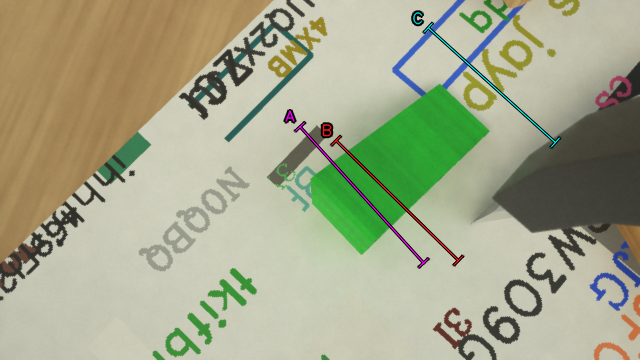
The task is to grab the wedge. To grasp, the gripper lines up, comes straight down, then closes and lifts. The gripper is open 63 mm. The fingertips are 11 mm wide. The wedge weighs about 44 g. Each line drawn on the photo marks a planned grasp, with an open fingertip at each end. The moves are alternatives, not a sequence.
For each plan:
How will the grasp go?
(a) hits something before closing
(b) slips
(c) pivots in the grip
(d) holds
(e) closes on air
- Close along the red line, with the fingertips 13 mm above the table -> d
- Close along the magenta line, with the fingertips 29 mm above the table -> d
